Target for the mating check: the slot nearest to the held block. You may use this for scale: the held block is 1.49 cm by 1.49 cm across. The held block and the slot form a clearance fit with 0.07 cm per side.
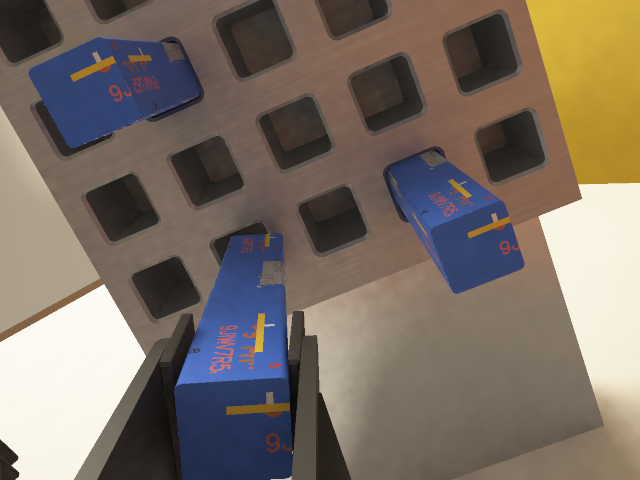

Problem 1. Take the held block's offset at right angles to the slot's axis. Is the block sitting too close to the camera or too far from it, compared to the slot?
Too close
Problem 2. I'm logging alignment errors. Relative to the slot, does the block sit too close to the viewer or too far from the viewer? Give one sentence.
It sits too close to the viewer.
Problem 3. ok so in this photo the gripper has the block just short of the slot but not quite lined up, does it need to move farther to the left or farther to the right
farther to the left
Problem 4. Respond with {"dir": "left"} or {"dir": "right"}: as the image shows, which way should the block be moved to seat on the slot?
{"dir": "left"}
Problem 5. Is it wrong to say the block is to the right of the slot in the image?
No
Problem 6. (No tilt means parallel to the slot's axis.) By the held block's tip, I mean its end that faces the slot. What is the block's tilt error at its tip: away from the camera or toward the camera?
The tip is off by 6° away from the camera.
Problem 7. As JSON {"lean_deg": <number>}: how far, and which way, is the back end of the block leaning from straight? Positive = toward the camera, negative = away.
{"lean_deg": 6}
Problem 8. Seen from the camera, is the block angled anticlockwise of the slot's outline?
No
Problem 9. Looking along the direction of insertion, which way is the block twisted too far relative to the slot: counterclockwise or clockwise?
clockwise
